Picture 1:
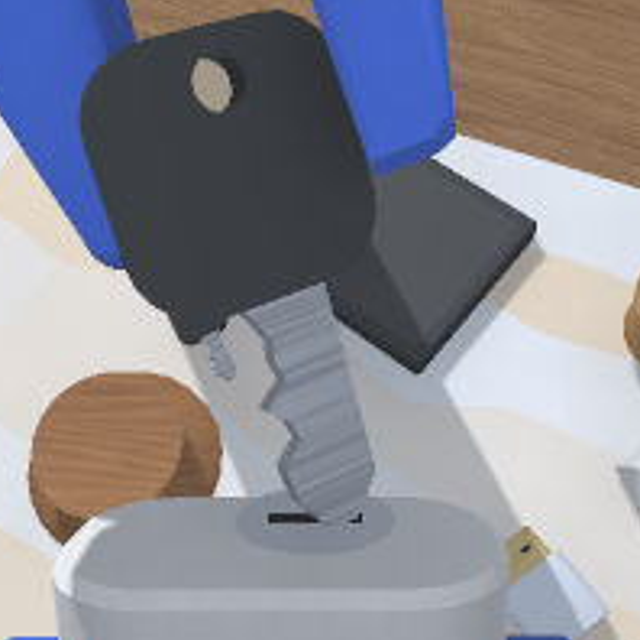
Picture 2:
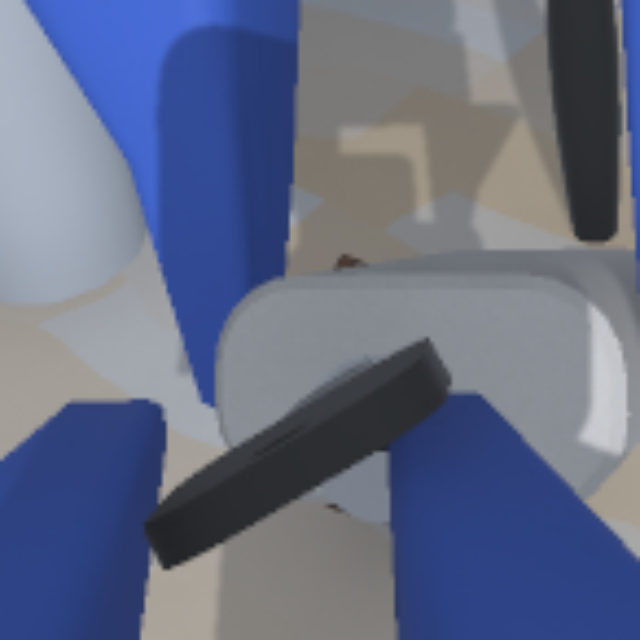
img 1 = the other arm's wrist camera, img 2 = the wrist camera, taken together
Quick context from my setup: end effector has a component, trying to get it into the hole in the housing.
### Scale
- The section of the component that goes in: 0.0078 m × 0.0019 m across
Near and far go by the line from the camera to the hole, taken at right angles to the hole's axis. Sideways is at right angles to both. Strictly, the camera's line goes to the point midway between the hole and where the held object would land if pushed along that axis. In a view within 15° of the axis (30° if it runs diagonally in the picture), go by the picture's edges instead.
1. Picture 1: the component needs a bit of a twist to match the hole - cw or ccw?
cw
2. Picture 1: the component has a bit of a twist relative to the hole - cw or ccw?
ccw
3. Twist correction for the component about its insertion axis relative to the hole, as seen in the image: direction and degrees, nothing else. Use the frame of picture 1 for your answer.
clockwise 29°
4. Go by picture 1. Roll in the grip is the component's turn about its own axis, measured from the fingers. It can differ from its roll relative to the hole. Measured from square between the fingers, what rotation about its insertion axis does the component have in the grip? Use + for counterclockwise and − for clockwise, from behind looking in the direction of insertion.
29°
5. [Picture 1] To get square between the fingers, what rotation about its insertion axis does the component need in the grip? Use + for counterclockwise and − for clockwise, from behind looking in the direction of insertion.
-29°
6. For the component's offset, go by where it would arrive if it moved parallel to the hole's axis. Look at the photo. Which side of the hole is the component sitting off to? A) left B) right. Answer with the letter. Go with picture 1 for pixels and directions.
B
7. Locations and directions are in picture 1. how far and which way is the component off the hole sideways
2 mm right
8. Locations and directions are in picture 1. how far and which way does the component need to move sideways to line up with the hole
2 mm left
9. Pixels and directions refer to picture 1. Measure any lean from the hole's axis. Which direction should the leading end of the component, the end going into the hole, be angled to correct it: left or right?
left
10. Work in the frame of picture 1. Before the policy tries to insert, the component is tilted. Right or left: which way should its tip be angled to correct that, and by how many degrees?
Left, 15 degrees
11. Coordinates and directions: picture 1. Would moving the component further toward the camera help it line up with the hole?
No
